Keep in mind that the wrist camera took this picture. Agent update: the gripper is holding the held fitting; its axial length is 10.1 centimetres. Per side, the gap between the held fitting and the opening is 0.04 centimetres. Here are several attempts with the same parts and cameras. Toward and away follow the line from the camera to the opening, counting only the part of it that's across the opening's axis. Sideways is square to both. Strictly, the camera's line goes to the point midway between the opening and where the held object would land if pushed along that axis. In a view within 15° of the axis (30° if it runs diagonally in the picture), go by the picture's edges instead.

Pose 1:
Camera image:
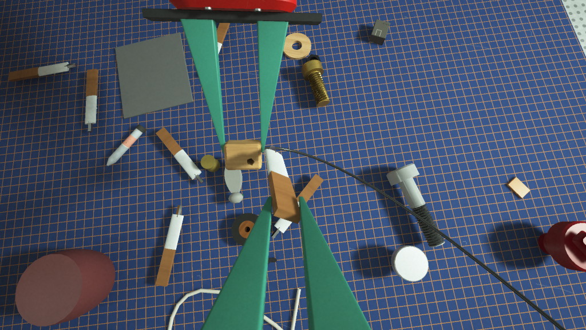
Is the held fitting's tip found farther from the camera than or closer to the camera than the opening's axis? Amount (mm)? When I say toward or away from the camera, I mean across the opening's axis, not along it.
14.3 mm closer
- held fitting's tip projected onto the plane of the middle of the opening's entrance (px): [272, 148]
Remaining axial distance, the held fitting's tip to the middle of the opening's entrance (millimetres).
Unclear at this size: about 0 to 13 mm. A closer look would settle it.

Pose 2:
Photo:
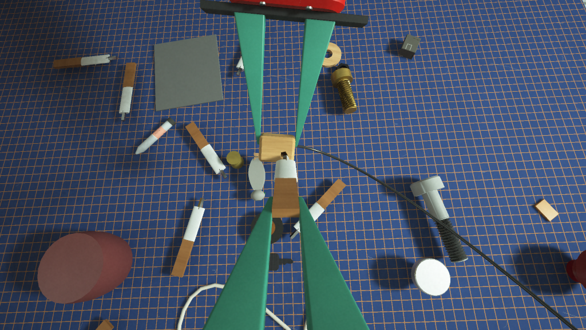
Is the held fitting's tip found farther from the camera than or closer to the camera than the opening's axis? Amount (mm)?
1.6 mm farther
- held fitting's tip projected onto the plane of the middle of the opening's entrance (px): [285, 156]
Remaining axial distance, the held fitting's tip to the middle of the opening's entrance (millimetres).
Unclear at this size: about 0 to 16 mm. A closer look would settle it.

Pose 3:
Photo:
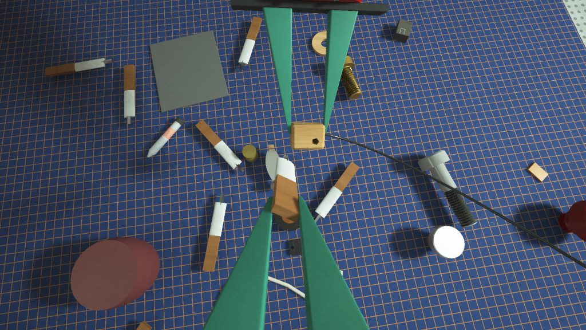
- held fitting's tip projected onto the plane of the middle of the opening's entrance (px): [283, 152]
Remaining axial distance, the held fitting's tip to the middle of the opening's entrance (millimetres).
Unclear at this size: about 5 to 30 mm. A closer look would settle it.

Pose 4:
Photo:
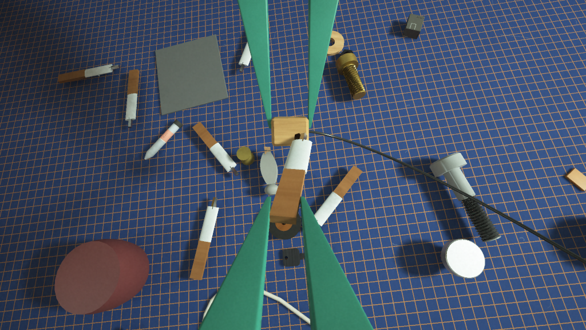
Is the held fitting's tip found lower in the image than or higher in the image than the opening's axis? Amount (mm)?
1.5 mm higher
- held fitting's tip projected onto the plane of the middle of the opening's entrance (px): [303, 135]
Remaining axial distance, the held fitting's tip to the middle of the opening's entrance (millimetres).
Unclear from nearly end-on: about 0 to 13 mm. A look from the side would settle it.

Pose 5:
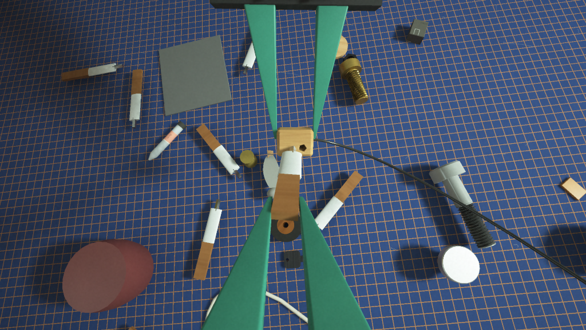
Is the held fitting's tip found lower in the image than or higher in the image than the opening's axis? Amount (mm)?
0.2 mm lower
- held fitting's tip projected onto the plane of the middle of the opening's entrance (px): [292, 148]
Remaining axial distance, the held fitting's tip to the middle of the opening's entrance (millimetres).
Unclear from nearly end-on: about 0 to 13 mm. A look from the side would settle it.

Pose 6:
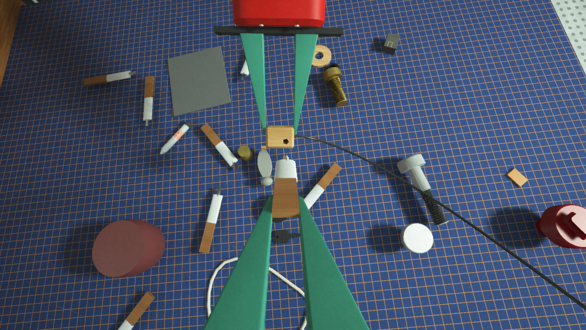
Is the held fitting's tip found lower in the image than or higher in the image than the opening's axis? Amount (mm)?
0.0 mm
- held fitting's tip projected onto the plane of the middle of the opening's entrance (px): [285, 141]
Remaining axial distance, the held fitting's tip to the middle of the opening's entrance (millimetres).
Unclear from nearly end-on: about 51 to 82 mm. A look from the side would settle it.

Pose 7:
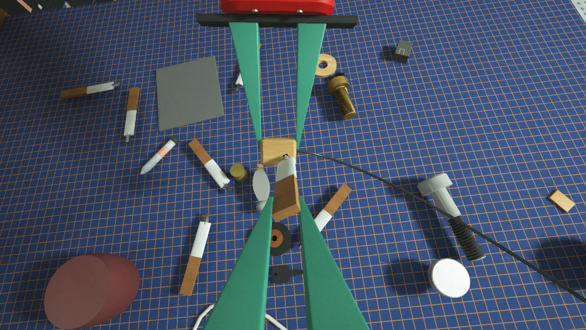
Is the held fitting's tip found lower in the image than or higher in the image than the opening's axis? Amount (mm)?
0.2 mm higher
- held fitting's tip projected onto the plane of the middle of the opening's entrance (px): [285, 157]
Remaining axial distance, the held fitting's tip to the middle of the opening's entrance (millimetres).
Unclear from nearly end-on: about 0 to 15 mm. A look from the side would settle it.

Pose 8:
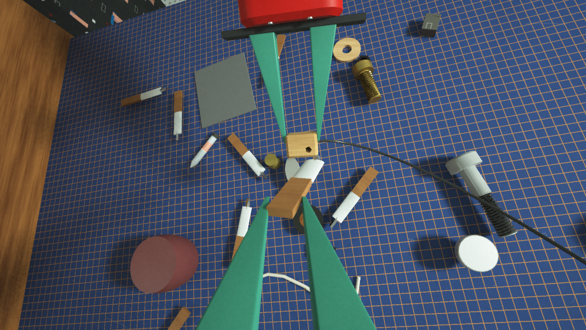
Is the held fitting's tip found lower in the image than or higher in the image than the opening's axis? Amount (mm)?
2.0 mm higher
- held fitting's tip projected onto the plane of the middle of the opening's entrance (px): [318, 148]
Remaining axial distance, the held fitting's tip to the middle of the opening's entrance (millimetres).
Unclear from nearly end-on: about 22 to 49 mm. A look from the side would settle it.
